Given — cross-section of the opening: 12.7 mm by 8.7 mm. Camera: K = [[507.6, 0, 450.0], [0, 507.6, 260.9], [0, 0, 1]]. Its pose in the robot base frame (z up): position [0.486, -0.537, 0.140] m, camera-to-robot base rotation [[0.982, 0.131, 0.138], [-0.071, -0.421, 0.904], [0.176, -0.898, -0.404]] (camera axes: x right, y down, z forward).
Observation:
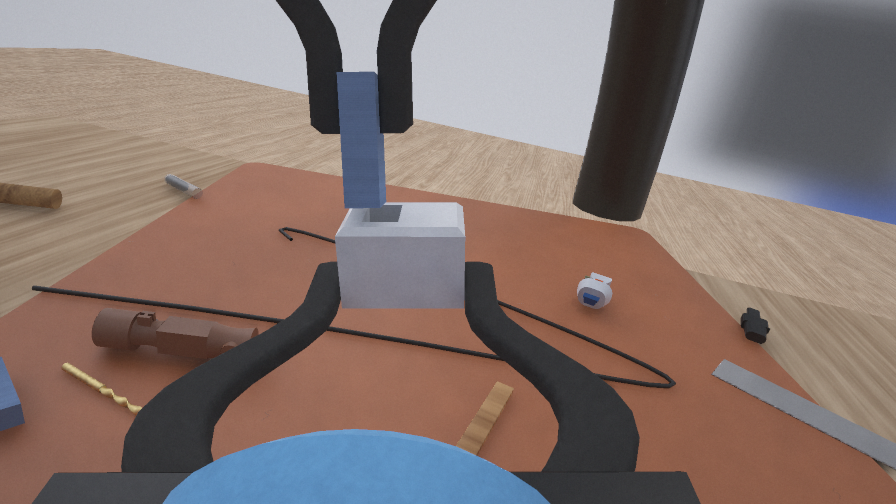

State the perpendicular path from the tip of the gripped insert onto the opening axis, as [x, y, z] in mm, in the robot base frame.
[3.7, 1.7, 0.7]
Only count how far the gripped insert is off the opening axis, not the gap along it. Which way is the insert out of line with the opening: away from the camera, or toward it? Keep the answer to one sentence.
It is out of line toward the camera.
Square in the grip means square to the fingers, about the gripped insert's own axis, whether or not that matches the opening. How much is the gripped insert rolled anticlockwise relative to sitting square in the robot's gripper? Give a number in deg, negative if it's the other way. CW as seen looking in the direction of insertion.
0
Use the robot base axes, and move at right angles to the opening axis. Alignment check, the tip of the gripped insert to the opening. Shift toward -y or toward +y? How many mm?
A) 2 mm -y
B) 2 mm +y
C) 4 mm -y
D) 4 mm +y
B
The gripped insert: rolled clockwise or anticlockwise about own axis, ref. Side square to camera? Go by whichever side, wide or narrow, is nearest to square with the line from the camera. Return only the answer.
Clockwise
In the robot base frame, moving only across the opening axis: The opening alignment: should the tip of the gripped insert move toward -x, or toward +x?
+x
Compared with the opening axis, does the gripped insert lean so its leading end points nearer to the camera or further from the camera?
Nearer
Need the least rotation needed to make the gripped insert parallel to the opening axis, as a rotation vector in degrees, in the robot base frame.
[11, 0, 2]
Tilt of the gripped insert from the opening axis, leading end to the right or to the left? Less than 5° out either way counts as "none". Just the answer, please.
none
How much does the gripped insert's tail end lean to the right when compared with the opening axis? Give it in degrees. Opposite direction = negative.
1
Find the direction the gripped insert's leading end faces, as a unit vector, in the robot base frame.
[0.17, -0.20, -0.97]
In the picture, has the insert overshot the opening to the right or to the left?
It has overshot to the left.
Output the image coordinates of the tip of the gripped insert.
(366, 204)
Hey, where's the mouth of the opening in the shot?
(382, 213)
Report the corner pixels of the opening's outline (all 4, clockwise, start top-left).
(369, 204), (402, 205), (398, 222), (361, 222)
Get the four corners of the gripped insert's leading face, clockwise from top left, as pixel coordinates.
(344, 208), (354, 202), (386, 201), (380, 208)
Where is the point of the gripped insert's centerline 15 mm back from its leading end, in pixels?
(363, 141)
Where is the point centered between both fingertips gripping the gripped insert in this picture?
(362, 133)
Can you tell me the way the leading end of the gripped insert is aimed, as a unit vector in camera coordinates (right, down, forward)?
[0.01, 0.97, 0.23]
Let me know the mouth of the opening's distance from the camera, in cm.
12.8 cm
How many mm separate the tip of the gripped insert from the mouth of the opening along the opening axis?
3 mm
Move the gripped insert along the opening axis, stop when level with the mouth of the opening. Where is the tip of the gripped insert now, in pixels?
(367, 215)
